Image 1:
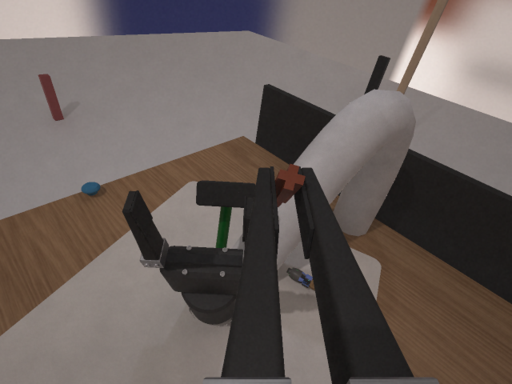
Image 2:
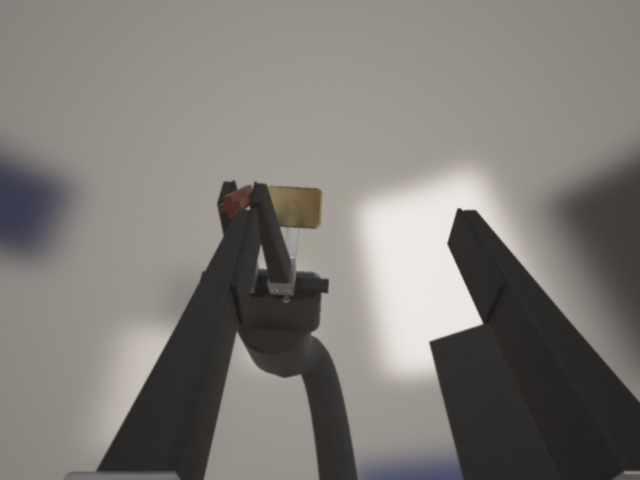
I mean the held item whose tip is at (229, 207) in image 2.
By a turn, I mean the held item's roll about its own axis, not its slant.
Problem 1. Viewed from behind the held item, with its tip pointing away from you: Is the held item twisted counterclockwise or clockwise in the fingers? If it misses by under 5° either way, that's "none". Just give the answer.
Clockwise
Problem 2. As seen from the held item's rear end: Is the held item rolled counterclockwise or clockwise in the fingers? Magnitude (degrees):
16° clockwise
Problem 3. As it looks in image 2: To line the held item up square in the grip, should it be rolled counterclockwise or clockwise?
Clockwise
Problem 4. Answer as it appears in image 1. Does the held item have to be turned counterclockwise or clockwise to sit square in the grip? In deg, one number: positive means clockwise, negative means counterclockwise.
-16
